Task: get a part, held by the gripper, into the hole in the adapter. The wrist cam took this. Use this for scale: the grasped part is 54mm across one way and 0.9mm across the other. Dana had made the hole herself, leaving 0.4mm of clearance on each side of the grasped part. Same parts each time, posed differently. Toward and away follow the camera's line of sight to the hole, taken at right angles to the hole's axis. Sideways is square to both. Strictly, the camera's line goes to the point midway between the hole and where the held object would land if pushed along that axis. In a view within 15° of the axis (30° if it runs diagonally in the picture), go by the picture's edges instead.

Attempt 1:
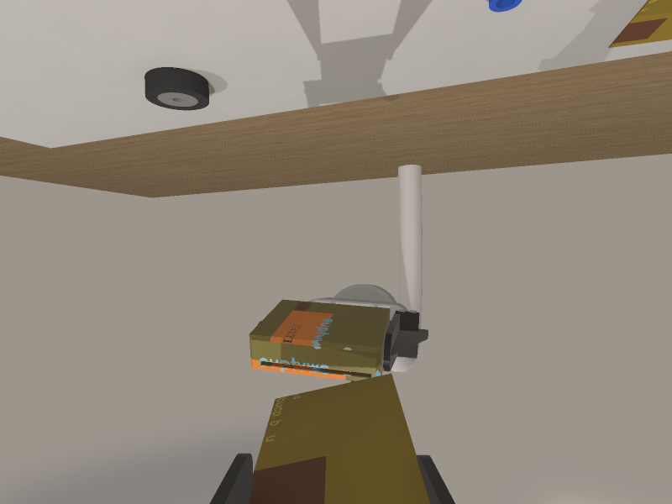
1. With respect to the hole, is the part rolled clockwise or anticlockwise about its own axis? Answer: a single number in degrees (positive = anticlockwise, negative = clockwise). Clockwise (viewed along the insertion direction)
13.8
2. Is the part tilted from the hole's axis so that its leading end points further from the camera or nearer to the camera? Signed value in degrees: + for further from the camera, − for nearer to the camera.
10.0
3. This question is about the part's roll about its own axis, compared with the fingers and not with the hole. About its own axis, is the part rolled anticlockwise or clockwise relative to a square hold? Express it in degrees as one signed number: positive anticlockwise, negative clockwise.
13.8
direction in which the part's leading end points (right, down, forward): [0.00, -0.15, 0.99]

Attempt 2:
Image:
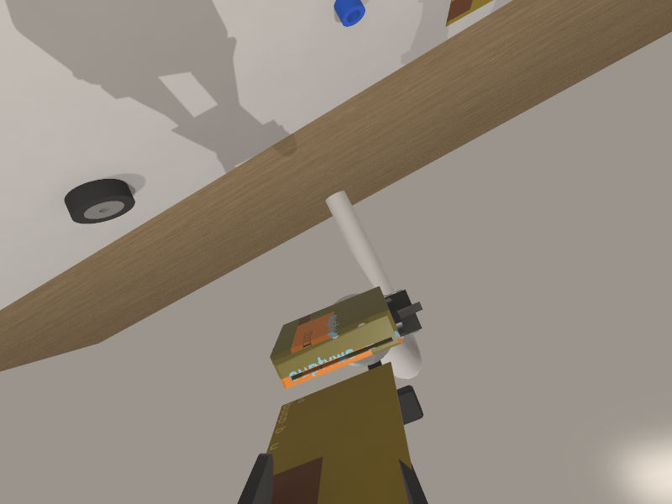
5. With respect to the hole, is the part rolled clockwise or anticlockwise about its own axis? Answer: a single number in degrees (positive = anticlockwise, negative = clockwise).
1.9
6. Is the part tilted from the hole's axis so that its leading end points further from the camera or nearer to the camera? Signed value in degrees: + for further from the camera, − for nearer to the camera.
-0.7
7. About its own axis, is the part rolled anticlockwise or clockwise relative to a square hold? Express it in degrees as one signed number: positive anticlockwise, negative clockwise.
25.4
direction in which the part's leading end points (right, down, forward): [0.05, -0.17, 0.98]

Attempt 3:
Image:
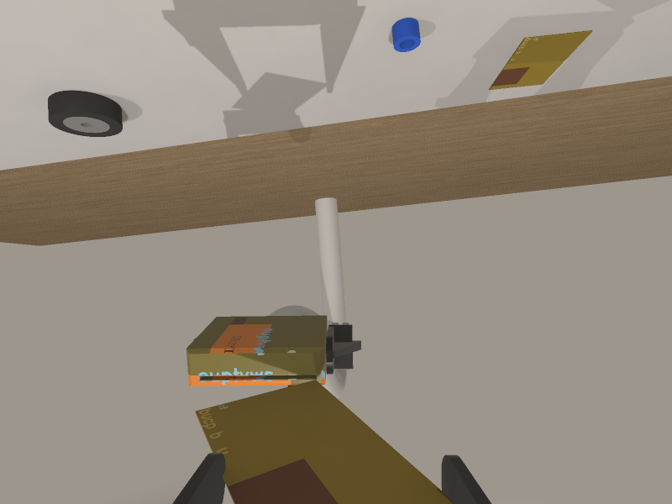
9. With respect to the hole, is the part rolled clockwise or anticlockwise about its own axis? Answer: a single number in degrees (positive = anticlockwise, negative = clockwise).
-1.3
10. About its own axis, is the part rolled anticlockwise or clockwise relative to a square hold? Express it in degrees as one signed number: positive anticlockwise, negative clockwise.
0.0
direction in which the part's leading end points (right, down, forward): [-0.51, -0.13, 0.85]

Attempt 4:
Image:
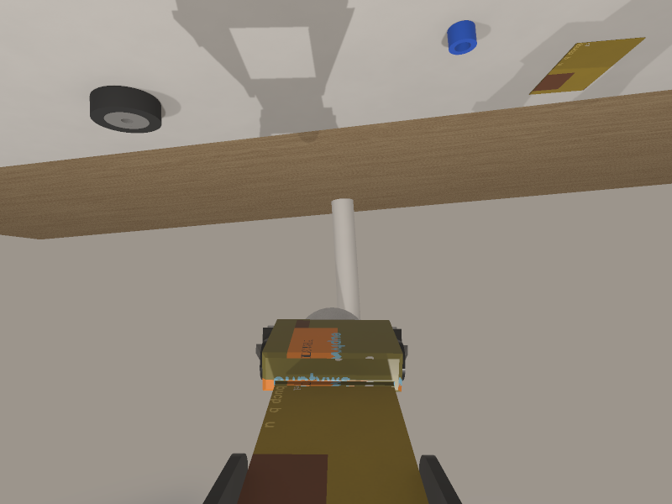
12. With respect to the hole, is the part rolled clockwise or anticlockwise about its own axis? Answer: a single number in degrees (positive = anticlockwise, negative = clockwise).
0.0
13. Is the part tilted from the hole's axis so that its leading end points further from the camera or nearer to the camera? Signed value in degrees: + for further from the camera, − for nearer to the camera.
0.0
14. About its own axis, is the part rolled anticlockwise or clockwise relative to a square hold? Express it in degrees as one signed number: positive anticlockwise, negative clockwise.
0.0
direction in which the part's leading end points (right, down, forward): [0.00, -0.15, 0.99]
